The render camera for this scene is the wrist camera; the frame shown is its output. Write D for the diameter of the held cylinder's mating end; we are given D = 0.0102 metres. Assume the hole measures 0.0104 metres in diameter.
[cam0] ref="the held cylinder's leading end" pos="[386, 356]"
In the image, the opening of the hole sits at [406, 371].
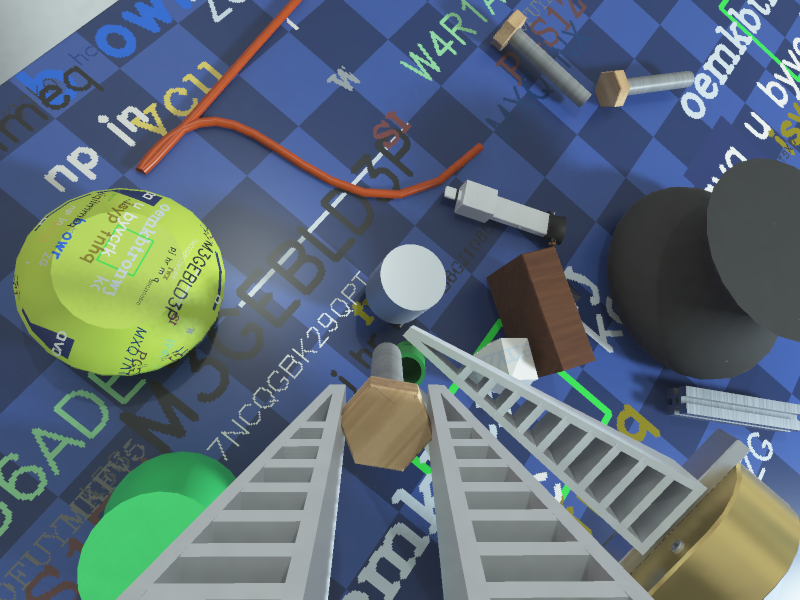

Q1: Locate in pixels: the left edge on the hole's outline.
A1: [392, 371]
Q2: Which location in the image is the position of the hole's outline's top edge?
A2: [406, 357]
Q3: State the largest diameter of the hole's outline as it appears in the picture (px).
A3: 29
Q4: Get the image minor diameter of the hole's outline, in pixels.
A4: 29
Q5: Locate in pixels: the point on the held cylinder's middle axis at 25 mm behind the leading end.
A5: [386, 377]
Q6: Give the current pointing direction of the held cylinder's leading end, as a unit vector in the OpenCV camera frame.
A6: [-0.02, -0.18, 0.98]
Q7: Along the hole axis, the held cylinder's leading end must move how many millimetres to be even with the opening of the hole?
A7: Unclear from nearly end-on: about 0 to 11 mm. A side view would help.
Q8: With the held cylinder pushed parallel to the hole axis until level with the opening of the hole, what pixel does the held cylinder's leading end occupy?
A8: [387, 355]
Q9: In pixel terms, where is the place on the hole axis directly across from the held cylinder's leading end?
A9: [406, 372]
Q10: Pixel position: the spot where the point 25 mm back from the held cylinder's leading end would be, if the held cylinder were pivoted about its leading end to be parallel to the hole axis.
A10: [382, 371]
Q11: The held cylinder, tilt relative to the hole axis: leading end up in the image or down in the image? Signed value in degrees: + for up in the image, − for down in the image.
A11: +5
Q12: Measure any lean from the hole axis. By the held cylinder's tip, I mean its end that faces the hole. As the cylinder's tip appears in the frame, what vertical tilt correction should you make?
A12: Tip tilted down
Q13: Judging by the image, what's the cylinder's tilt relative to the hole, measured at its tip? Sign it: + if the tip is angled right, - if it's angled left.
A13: -3°
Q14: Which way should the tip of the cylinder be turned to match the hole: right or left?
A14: Right
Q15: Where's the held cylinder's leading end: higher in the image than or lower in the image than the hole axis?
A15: Higher
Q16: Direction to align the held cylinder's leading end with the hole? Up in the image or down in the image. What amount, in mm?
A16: 5.7 mm down
